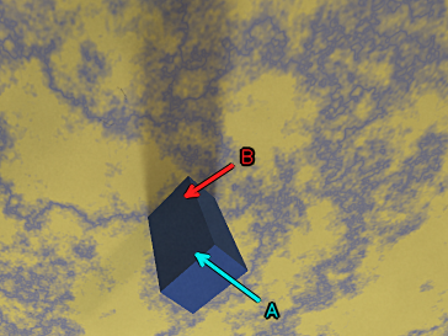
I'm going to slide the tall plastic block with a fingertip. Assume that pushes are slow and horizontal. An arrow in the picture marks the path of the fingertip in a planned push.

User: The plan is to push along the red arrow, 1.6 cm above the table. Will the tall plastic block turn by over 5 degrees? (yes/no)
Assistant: yes
